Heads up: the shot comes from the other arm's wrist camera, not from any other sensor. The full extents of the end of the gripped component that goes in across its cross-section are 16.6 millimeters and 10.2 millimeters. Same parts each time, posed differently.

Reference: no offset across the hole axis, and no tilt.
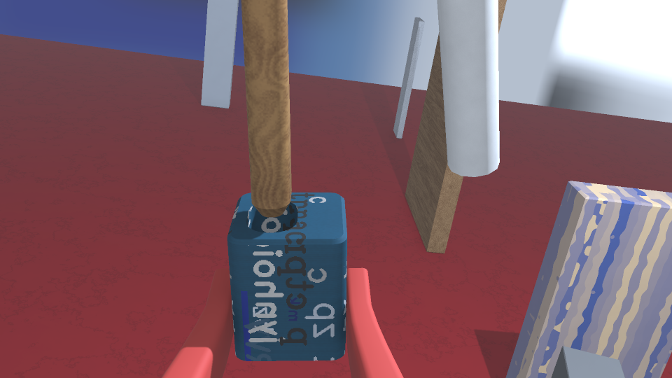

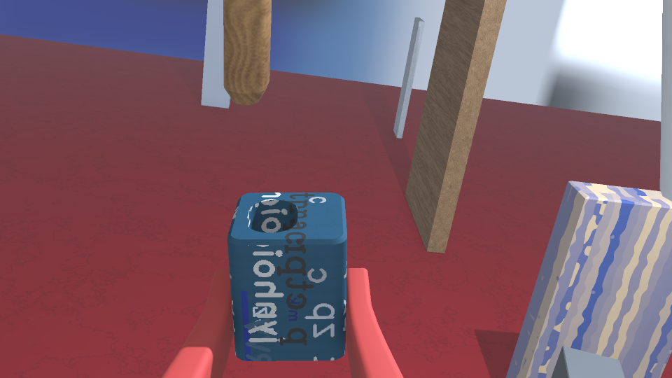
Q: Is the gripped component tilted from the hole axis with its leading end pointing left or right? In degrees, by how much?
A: 3 degrees left

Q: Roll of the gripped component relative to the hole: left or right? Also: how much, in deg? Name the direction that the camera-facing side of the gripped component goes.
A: 2 degrees left

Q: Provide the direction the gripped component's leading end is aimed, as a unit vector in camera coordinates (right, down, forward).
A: [-0.08, 0.90, 0.44]

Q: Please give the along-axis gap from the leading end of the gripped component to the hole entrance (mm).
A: 33

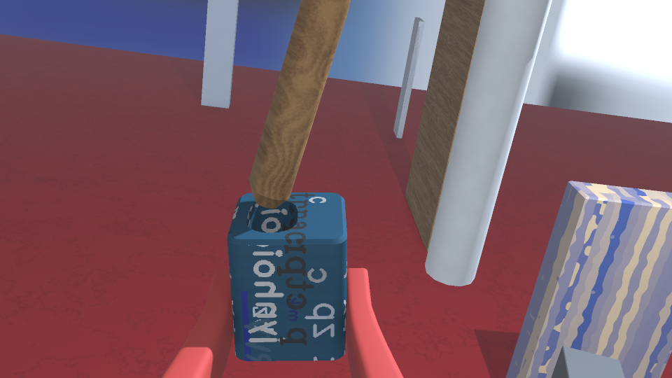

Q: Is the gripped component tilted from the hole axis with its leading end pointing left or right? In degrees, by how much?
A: 18 degrees left

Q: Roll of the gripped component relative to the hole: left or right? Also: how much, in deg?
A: 15 degrees right

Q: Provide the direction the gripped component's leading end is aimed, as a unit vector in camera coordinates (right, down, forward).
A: [-0.31, 0.91, 0.27]

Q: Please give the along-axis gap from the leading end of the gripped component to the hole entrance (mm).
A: 2
